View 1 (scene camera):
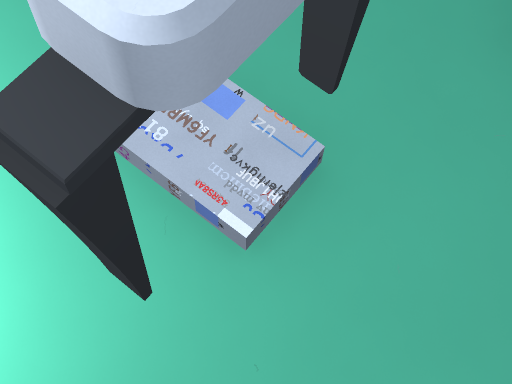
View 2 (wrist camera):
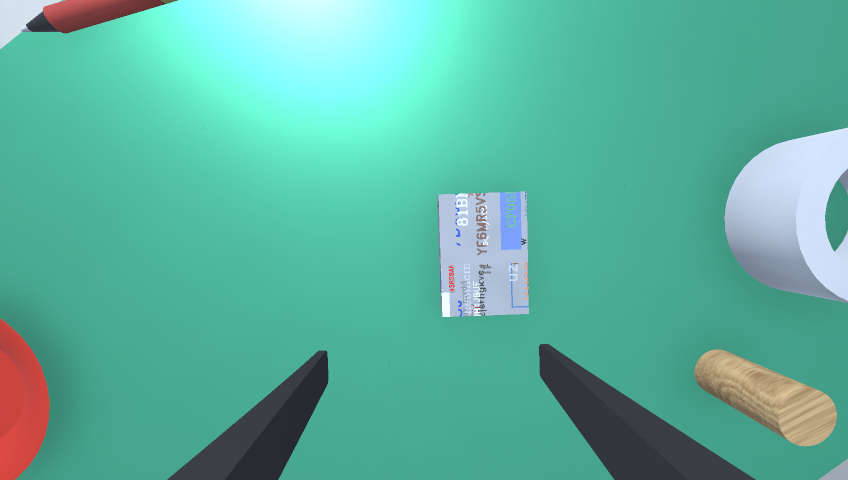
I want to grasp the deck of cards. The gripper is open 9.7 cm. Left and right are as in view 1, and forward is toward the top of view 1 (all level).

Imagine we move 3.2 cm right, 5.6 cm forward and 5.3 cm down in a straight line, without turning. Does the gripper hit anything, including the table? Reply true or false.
false
